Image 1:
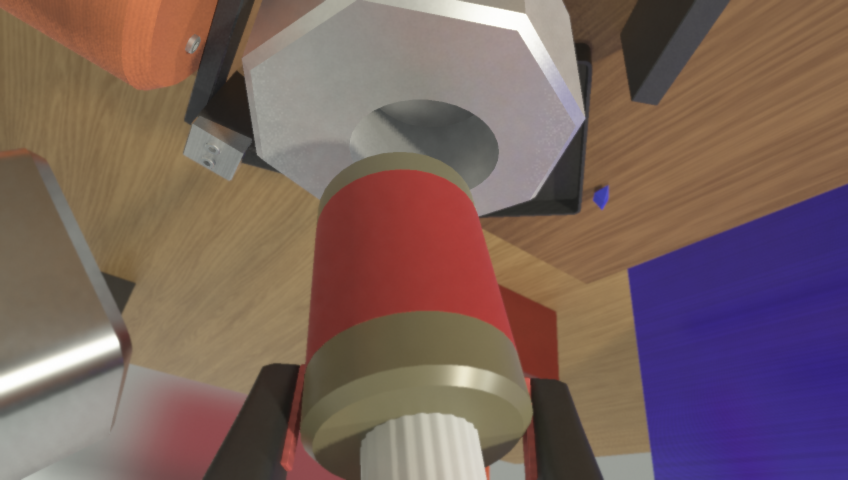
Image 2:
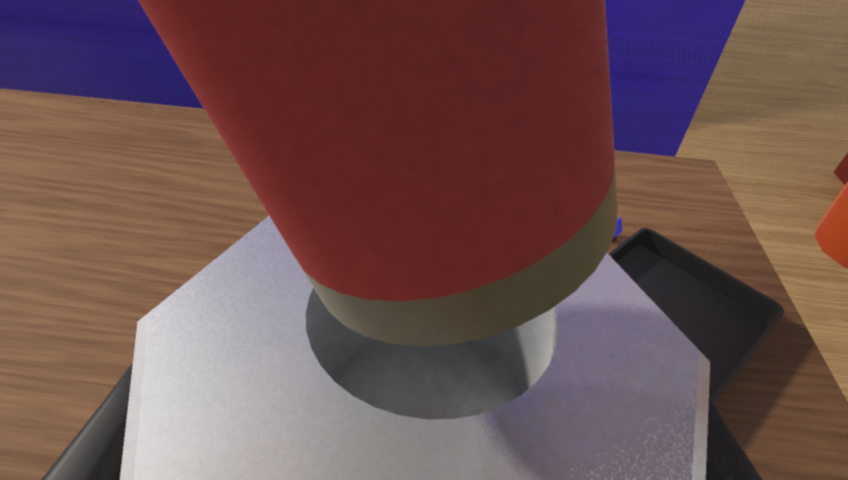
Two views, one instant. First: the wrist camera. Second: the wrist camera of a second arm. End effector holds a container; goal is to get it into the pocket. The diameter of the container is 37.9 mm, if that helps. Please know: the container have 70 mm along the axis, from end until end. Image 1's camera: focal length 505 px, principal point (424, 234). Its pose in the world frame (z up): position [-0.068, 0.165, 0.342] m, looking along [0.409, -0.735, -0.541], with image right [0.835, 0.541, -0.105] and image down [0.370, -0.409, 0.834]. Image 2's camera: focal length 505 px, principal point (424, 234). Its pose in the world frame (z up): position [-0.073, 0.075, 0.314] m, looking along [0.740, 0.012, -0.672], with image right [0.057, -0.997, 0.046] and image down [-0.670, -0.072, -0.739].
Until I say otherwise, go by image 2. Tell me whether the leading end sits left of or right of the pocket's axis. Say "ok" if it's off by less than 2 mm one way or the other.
right
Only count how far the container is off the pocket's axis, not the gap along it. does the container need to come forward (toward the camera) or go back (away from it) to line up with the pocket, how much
back, 5.0 mm
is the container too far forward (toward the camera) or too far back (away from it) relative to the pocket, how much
too far forward, 5.0 mm
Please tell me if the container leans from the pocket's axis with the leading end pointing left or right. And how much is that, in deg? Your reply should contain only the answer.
right, 18.5 degrees
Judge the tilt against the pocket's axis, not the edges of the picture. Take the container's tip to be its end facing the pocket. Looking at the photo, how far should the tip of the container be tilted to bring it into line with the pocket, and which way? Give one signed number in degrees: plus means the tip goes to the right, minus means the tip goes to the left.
-18.5°
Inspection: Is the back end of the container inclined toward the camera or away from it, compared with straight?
The back end is inclined 2.2° toward the camera.
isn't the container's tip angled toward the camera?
no
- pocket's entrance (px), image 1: (423, 155)
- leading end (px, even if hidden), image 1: (396, 213)
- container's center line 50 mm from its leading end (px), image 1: (415, 396)
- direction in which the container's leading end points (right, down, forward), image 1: [-0.11, -0.67, 0.74]
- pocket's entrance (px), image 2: (432, 306)
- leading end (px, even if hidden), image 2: (459, 233)
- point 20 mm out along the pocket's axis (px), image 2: (440, 203)
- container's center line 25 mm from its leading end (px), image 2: (398, 42)
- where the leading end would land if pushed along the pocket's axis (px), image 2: (448, 332)
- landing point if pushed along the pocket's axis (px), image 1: (402, 153)
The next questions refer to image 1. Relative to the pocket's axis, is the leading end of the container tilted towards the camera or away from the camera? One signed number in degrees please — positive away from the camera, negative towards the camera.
17.1
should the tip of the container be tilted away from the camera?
no
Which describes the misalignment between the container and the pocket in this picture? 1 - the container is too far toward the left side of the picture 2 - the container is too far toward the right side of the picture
1
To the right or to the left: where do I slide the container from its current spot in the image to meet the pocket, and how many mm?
To the right, 5.8 mm
